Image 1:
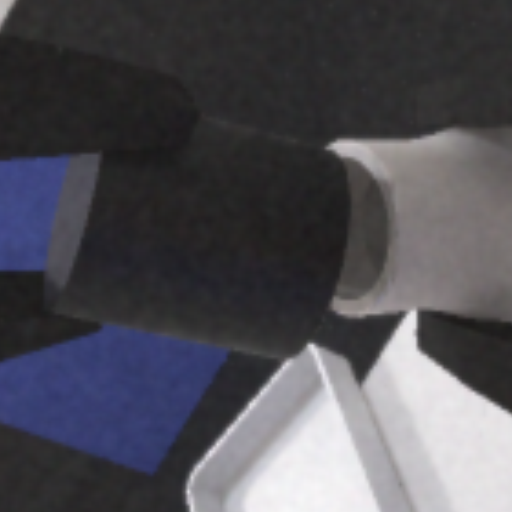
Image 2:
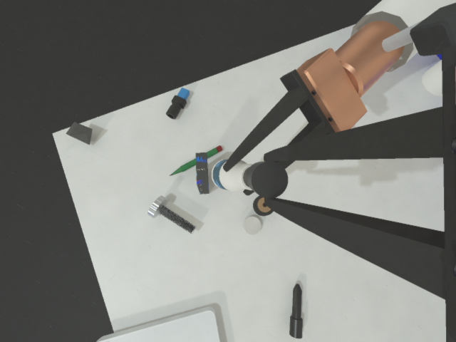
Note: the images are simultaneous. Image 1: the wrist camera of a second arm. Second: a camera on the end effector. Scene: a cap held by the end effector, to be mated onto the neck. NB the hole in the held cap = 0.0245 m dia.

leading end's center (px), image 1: (305, 253)
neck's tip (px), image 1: (343, 228)
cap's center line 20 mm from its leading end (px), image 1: (159, 219)
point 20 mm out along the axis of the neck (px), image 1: (217, 234)
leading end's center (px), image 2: (261, 177)
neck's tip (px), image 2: (252, 177)
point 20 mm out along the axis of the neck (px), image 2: (264, 178)
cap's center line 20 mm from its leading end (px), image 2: (266, 178)
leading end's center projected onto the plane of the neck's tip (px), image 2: (256, 176)
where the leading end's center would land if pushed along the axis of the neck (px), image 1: (357, 249)

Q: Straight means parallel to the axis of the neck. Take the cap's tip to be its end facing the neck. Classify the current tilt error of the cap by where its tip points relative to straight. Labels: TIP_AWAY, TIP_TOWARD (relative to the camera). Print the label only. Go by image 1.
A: TIP_TOWARD

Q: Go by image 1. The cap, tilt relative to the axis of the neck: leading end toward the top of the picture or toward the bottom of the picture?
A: down

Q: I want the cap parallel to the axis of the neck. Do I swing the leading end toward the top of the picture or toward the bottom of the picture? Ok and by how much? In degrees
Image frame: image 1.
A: up, 16°

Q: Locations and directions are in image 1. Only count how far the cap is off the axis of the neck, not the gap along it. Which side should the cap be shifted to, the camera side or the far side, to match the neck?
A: The far side, 2.9 mm.

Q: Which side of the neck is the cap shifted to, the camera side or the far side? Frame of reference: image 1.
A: The camera side, 2.9 mm.

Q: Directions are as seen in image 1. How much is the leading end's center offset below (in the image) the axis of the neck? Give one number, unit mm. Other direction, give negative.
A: 3.1

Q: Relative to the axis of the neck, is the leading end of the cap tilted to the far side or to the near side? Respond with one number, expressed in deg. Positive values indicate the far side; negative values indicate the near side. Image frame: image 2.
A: 21

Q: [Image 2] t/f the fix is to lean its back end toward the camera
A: false
